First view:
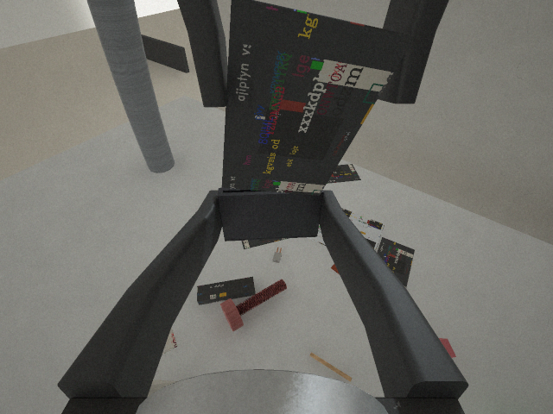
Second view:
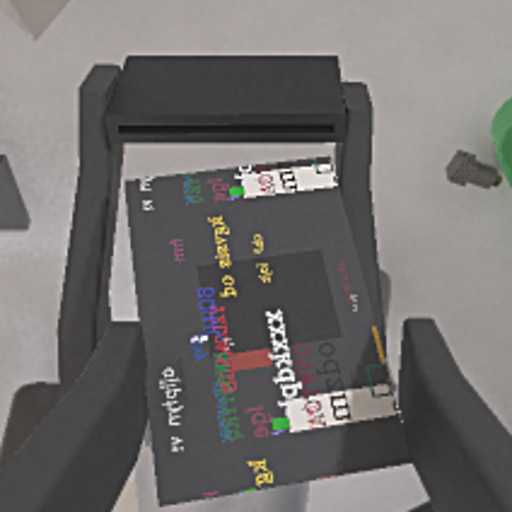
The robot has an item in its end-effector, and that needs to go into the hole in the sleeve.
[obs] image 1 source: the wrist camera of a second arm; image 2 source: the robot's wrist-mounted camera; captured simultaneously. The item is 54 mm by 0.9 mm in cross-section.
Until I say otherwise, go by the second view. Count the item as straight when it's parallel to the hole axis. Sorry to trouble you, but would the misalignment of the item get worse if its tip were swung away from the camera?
No

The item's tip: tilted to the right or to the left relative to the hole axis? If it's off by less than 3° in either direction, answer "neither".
Left

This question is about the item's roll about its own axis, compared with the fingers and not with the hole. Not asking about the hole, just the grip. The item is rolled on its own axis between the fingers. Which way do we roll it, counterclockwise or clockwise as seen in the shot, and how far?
Counterclockwise, 1.7°

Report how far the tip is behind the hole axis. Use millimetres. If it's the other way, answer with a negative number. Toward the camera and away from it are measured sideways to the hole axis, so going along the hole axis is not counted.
+8.3

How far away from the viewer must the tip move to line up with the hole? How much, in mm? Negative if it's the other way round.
-8.3
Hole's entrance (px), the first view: [270, 189]
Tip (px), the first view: [272, 191]
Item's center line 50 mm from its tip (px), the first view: [295, 119]
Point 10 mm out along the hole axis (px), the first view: [270, 175]
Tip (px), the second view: [229, 168]
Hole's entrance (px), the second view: [226, 129]
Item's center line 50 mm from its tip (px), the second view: [260, 335]
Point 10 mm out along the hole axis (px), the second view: [224, 148]
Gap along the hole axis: 5.1 mm
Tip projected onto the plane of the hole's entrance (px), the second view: [229, 158]
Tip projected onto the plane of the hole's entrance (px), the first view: [272, 198]

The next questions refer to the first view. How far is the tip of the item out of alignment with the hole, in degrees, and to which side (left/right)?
10.8 degrees, left

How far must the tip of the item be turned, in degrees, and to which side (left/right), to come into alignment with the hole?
10.8 degrees, right
